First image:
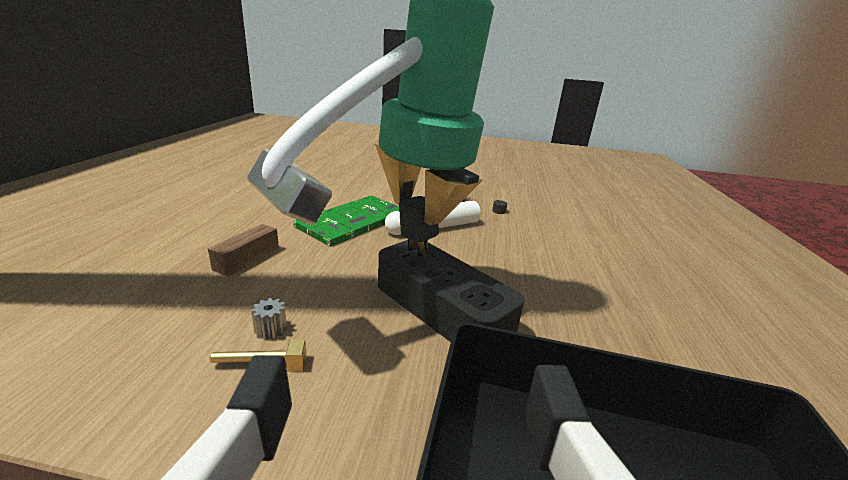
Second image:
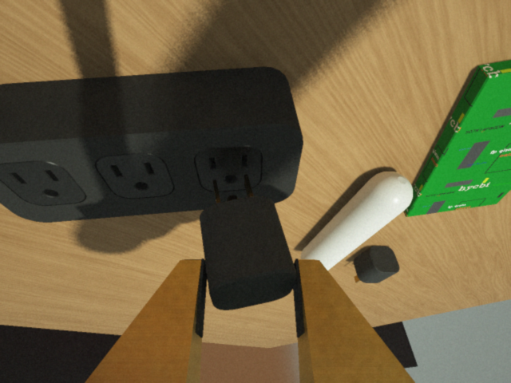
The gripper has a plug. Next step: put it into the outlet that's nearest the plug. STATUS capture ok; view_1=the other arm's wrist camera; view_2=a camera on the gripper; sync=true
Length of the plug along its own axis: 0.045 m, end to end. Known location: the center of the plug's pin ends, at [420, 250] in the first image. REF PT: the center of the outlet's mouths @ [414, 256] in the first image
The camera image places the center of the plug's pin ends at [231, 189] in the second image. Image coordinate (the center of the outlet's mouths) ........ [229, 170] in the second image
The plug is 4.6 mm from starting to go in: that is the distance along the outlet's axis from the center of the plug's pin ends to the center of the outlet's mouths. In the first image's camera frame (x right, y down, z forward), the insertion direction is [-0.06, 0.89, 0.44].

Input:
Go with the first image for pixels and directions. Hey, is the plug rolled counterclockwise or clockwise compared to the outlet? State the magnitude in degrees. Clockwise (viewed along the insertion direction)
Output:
clockwise, 1°
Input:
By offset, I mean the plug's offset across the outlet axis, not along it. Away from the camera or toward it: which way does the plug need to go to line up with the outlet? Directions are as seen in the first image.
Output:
toward
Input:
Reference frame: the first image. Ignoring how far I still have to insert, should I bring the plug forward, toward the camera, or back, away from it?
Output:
I should bring it forward.
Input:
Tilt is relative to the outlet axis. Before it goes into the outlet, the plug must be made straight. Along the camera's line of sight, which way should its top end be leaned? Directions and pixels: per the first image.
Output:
Toward the camera
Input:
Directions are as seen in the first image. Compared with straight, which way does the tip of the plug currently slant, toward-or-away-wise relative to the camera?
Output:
Toward the camera
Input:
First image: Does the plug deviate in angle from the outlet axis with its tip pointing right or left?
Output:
right
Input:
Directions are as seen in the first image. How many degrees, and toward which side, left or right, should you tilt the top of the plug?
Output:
7 degrees, right
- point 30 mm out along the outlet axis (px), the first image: [417, 226]
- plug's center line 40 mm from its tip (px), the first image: [418, 207]
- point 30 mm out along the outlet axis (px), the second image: [234, 236]
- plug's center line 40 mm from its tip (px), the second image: [251, 279]
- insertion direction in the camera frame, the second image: [-0.09, -0.82, 0.56]
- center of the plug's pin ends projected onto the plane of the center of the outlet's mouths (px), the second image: [230, 180]
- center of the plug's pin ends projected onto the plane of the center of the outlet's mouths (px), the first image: [420, 254]
